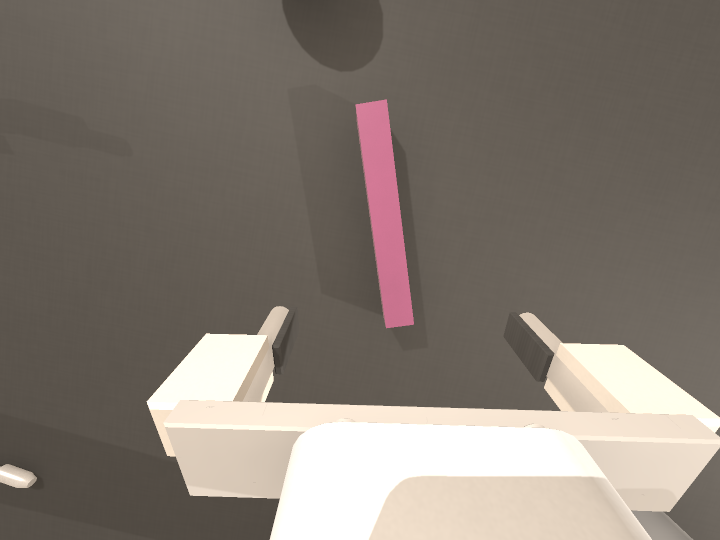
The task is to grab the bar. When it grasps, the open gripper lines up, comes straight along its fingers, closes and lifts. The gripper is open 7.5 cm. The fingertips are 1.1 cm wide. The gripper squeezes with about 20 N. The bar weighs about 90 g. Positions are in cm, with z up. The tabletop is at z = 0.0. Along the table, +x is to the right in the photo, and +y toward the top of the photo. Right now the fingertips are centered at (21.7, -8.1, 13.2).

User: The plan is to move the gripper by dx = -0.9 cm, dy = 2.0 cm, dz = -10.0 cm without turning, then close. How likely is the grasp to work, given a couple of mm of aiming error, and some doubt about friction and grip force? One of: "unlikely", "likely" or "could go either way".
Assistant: could go either way

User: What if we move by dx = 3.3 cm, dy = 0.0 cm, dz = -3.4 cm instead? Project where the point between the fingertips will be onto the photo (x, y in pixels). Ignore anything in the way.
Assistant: (461, 298)

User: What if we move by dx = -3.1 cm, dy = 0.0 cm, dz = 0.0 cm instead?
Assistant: (316, 321)
